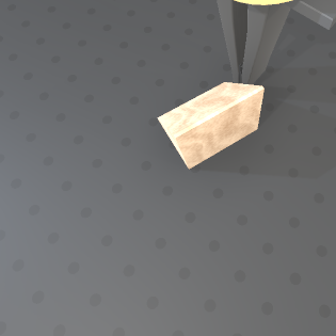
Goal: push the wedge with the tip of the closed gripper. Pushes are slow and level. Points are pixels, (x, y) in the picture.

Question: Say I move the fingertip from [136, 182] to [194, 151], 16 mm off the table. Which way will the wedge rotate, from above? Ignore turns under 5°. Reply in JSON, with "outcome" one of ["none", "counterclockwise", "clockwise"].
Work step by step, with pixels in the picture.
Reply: In the picture, it goes mostly right.
The center of mass is at [210, 119].
The push's line passes below the center of mass.
Pushing right, below the center of mass, turns it counterclockwise.
Answer: {"outcome": "counterclockwise"}
